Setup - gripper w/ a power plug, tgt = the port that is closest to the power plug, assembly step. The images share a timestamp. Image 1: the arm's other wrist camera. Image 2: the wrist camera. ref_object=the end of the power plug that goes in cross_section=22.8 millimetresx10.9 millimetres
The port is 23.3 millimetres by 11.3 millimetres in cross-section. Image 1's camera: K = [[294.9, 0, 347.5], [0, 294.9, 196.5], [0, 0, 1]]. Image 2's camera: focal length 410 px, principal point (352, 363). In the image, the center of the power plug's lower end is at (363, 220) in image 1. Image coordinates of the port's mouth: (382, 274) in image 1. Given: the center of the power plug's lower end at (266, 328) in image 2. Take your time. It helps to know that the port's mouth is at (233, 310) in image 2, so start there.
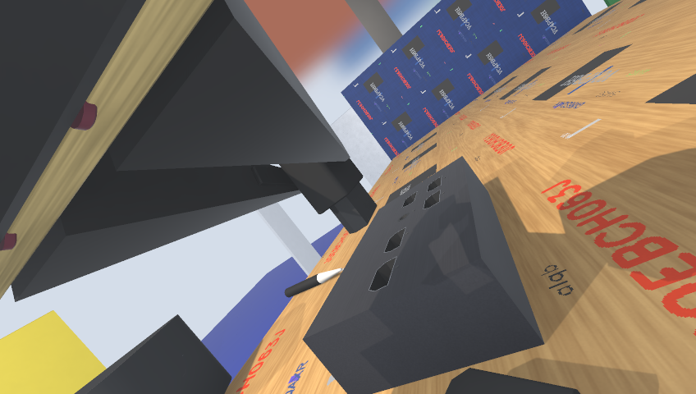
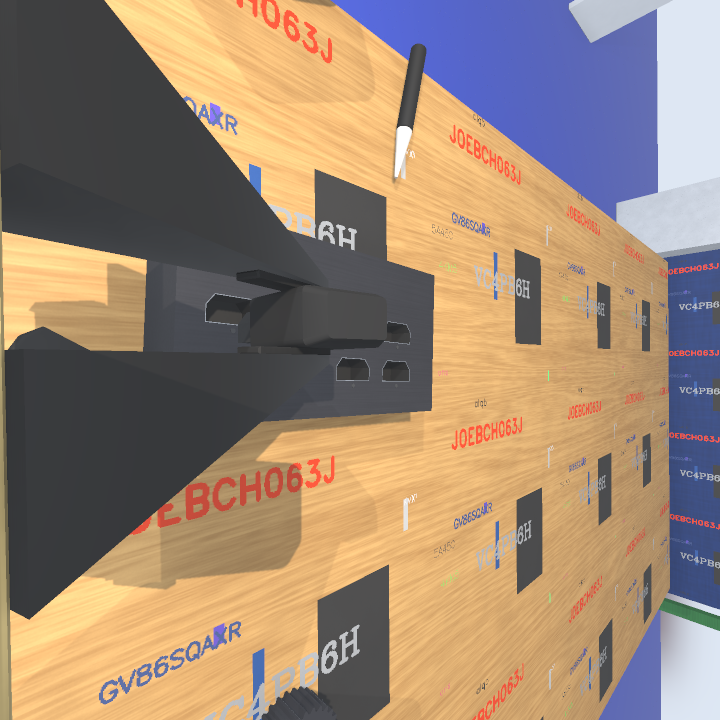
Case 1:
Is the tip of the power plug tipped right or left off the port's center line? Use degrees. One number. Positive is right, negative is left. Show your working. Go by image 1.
Tip at (363, 220)
30 mm back along its center line: (321, 167)
If it were straight, that would be at (322, 166)
The difference has a component of 0.5 px left
At about 2.29 px/mm, that's 0.5 / 2.29 = 0.2 mm
Its back end leans asin(0.2 / 30) = 0° that way
Answer: 0
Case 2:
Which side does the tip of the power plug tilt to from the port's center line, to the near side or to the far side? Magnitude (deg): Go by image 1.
1 degree to the far side
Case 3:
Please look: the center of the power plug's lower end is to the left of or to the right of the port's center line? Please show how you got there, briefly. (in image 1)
Tip at (363, 220), port at (382, 274)
Gap along the axis ≈ 26.4 mm
Pushed straight in, it lands at (398, 266)
Its miss has a component of 18.0 px right
Scale that way ≈ 2.18 px/mm
Offset = 18.0 / 2.18 = 8.3 mm
Answer: Right
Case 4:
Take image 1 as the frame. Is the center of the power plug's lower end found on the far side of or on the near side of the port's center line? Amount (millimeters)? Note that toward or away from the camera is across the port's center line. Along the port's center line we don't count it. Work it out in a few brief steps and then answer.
Image 1: tip at (363, 220), port at (382, 274)
Image 2: tip at (266, 328), port at (233, 310)
Let g be the gap along the axis, d the offset away from image 1's camera, and s the offset to the right in image 1
s ≈ 8.2 mm
In image 1 it looks 23.1 mm out along the axis: 0.94 g + 0.35 d - 0.01 s = 23.1
In image 2 it looks 9.7 mm out along the axis: 0.46 g + 0.87 d + 0.16 s = 9.7
Solving: g = 26.2 mm, d = -4.2 mm
Answer: 4.2 mm to the near side
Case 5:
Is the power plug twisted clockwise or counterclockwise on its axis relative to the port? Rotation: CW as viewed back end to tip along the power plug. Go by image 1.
Counterclockwise
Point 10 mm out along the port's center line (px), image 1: (369, 258)
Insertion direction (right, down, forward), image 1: [0.61, 0.79, 0.08]
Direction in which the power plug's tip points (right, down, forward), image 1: [0.61, 0.79, 0.09]
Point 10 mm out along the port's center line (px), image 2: (245, 308)
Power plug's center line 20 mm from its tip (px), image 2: (297, 324)
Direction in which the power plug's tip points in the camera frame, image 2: [-0.67, 0.00, 0.74]
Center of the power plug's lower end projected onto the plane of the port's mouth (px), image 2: (232, 333)
